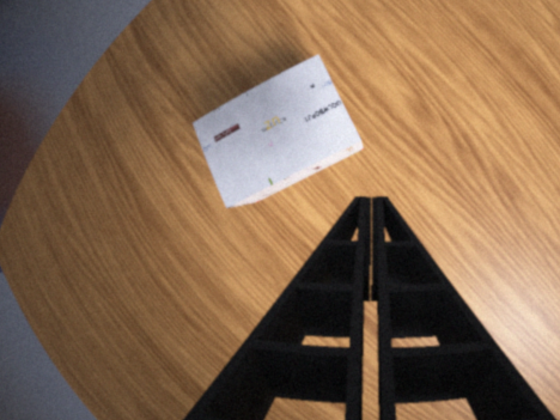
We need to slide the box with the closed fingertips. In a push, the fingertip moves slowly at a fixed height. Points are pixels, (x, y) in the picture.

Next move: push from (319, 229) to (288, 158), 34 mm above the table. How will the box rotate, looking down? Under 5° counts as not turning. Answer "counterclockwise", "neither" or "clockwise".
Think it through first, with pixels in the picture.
In the picture, it goes mostly up.
The center of mass is at (282, 136).
The push's line passes through the center of mass.
Pushing up, through the center of mass, slides it with almost no turn.
Answer: neither
